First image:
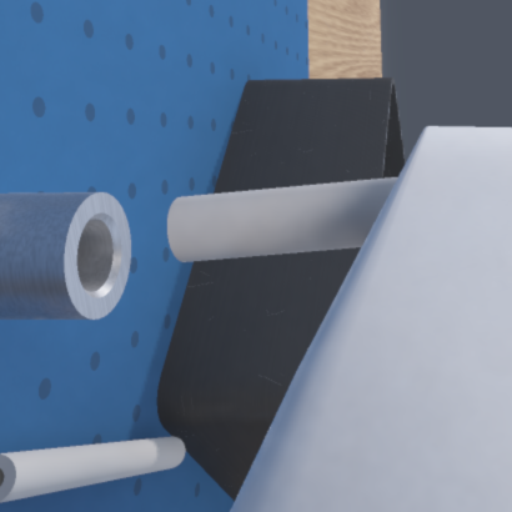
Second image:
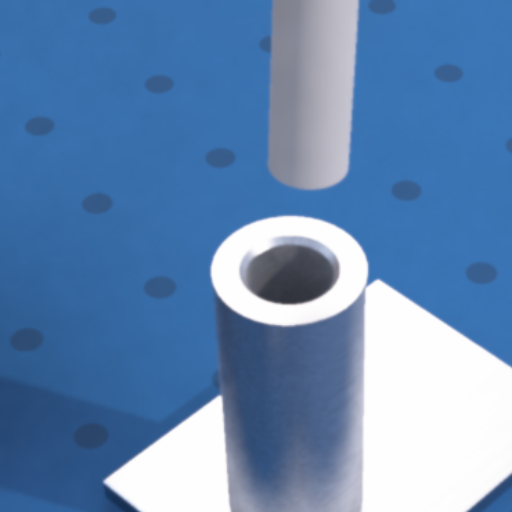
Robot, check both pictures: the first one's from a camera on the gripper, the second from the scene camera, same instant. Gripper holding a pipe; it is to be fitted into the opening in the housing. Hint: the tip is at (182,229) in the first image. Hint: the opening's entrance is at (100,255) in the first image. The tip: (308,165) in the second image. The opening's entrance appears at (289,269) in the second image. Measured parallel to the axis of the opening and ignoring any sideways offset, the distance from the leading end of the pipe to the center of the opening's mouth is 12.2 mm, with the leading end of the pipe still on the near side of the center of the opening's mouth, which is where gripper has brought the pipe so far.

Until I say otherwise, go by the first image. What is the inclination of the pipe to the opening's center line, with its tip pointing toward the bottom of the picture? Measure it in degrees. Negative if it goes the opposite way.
4
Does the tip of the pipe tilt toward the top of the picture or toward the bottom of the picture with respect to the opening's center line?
Down
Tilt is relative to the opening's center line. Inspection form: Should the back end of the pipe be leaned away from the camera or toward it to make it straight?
The back end should be leaned 3° away from the camera.
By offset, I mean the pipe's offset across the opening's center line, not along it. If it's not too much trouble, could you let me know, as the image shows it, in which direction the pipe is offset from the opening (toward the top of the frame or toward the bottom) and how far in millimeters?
Toward the top of the frame, 3 mm
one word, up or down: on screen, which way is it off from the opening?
up
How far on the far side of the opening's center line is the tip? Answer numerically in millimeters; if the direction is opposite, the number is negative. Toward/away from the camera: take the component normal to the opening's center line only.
-2
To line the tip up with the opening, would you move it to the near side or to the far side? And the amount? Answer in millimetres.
2 mm to the far side
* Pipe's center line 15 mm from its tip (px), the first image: (293,219)
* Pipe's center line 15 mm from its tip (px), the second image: (313,46)
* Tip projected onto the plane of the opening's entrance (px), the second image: (309,248)
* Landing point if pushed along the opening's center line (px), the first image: (92,230)
